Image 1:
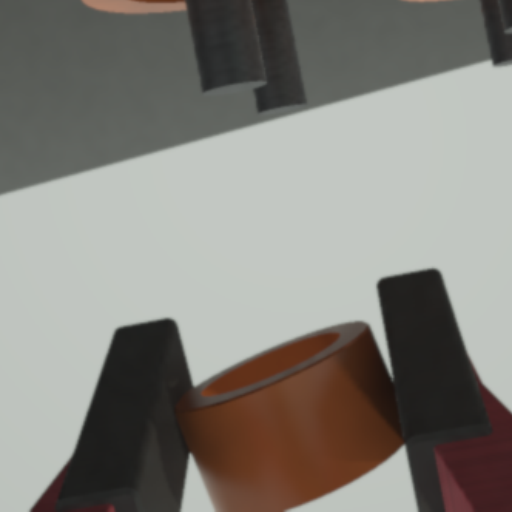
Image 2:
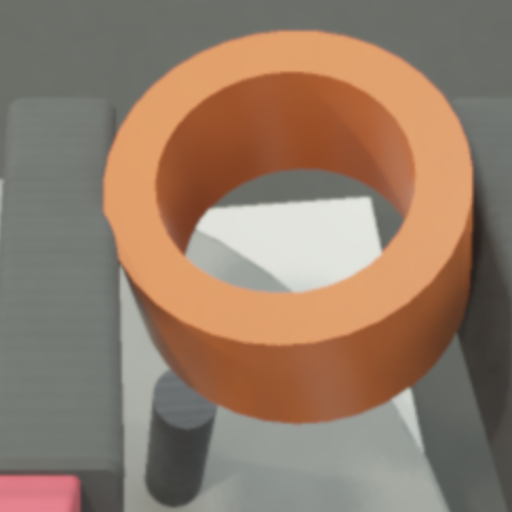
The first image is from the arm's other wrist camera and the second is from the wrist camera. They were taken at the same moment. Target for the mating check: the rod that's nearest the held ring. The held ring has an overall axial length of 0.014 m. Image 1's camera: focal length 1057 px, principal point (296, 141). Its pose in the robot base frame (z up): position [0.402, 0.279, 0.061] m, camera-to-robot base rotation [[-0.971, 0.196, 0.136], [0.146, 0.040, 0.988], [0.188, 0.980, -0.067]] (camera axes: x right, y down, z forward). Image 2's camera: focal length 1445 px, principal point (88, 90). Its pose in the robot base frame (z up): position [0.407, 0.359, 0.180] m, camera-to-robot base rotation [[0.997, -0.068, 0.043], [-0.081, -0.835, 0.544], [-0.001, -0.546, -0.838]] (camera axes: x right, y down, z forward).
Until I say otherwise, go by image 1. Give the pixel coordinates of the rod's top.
(282, 109)

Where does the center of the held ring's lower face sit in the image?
(271, 363)

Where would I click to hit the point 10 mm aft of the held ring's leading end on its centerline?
(302, 439)

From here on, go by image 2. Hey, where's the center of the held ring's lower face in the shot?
(299, 268)

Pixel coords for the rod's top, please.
(185, 396)

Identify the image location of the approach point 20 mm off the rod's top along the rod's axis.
(198, 309)

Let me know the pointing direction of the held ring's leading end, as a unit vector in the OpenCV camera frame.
[0.20, 0.57, 0.79]

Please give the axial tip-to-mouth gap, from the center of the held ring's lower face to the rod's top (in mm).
30.3 mm

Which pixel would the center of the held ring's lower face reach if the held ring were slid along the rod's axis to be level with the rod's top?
(261, 408)

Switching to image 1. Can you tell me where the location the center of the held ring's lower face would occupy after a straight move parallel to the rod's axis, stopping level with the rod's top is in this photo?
(225, 120)

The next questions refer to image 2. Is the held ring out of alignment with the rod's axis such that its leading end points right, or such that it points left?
Right

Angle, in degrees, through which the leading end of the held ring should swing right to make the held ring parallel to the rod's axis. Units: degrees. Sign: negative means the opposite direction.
-12

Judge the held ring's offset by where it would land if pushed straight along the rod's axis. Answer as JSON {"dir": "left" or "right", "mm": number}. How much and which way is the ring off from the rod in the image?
{"dir": "right", "mm": 7.2}

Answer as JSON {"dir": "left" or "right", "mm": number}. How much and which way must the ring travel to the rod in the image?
{"dir": "left", "mm": 7.2}
